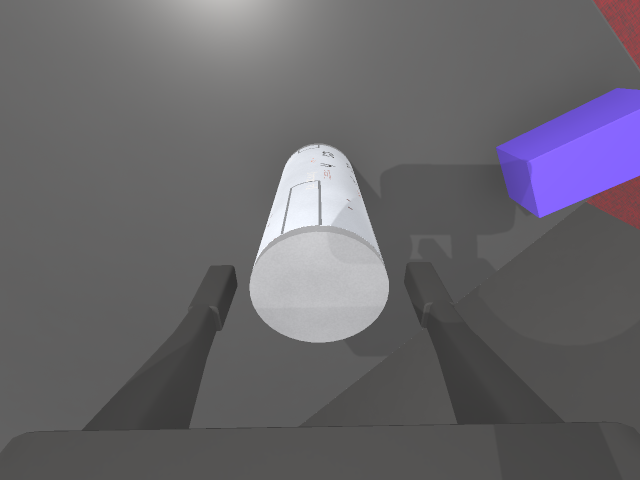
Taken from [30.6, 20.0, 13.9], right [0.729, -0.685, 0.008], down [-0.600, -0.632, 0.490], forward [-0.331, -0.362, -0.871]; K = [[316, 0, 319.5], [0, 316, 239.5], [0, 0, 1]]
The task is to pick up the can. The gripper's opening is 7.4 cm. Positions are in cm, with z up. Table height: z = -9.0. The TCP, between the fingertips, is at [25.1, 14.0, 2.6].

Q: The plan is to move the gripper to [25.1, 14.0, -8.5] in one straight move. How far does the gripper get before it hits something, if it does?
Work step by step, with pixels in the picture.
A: Path of the gripper's tip: [320, 274] to [319, 187]
Height above the table: 11.6 cm to 0.5 cm
After 6.0 cm, the body of the gripper hits the can at [258, 313].
Answer: About 6.0 cm
